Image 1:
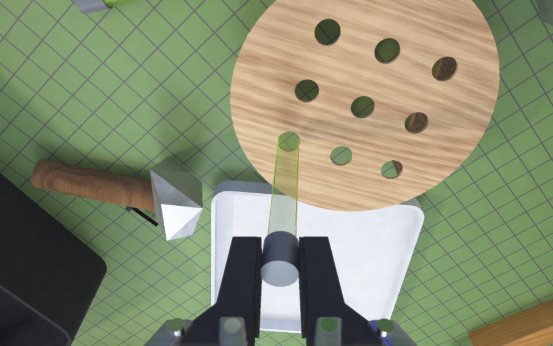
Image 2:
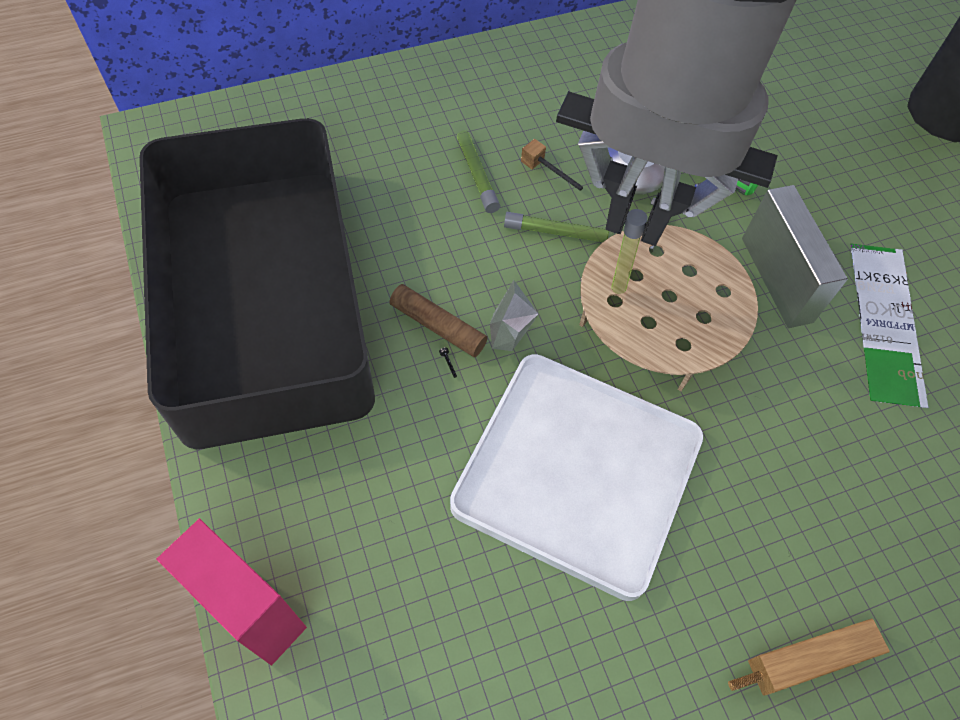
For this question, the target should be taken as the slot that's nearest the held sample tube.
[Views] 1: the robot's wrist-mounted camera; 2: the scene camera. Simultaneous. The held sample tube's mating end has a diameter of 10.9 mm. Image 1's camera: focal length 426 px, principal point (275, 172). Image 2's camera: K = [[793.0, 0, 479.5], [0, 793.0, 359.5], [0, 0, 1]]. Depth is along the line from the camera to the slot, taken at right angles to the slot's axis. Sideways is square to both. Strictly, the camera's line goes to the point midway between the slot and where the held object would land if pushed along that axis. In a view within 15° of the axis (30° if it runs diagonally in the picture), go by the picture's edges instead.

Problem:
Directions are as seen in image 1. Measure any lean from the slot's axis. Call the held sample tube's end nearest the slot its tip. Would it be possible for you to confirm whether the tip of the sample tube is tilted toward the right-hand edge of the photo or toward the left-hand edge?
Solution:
It is tilted toward the right-hand edge.
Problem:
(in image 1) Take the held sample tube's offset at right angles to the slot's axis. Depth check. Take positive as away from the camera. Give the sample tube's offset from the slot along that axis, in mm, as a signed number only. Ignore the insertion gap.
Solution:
-5.0
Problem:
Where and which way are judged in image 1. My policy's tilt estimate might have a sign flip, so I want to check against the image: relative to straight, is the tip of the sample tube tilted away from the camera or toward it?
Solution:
The tip is tilted toward the camera.
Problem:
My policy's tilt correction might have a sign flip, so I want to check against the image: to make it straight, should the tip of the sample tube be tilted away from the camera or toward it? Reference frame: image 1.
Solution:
The tip should be tilted away from the camera.
